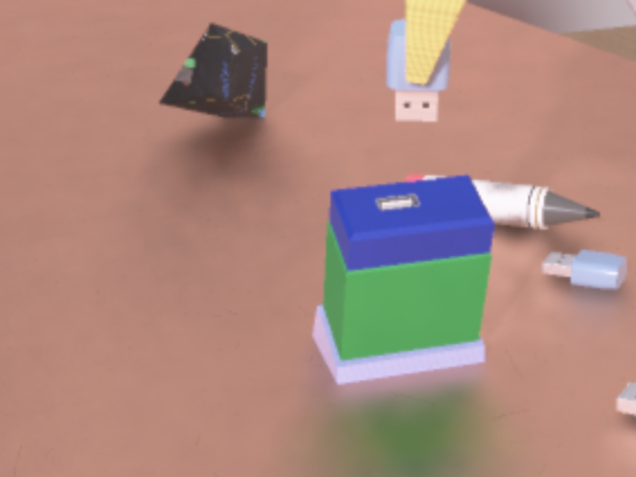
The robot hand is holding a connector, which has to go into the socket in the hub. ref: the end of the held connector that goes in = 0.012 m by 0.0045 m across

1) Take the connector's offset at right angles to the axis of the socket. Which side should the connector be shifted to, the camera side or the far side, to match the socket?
The far side, 8 mm.

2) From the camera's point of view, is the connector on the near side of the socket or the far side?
The near side.

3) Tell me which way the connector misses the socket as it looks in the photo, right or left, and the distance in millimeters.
Right, 3 millimeters

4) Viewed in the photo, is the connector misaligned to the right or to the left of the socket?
Right

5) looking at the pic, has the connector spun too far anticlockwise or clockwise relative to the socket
clockwise

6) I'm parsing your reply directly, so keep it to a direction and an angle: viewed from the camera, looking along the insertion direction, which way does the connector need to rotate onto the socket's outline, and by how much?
counterclockwise 16°
